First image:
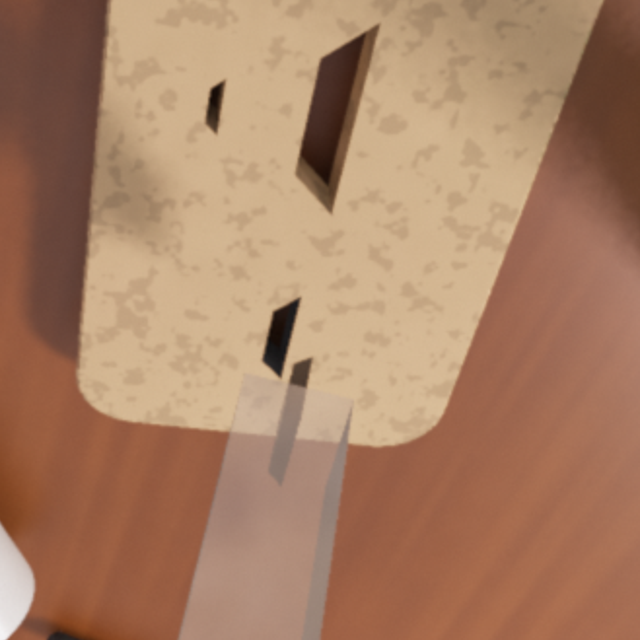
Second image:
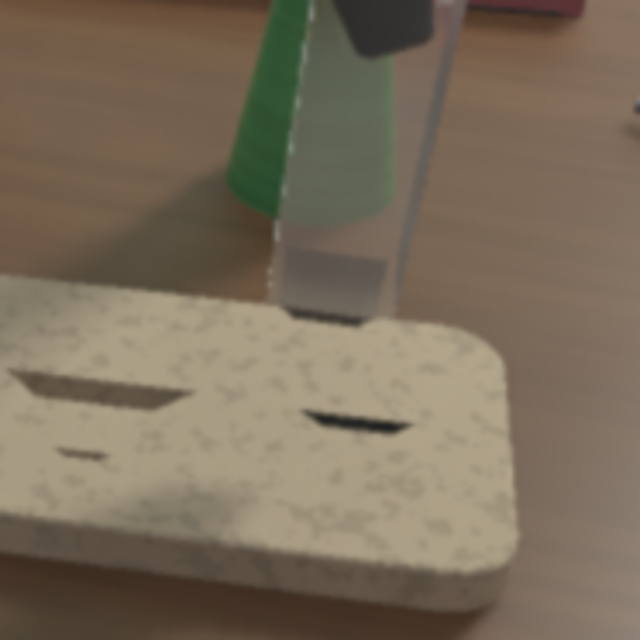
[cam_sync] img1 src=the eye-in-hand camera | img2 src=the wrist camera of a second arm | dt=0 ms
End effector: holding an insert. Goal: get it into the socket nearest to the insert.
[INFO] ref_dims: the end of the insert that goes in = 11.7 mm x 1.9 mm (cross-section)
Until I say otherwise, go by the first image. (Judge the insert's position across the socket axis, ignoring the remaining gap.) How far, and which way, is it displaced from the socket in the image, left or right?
2 mm right

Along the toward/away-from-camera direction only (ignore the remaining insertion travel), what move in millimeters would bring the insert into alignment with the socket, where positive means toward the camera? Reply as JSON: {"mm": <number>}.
{"mm": -5}

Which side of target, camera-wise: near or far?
Near.

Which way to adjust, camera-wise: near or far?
Far.

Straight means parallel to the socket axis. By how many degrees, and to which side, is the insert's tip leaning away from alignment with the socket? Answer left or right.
11 degrees, right

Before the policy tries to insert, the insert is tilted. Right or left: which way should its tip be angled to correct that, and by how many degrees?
Left, 11 degrees
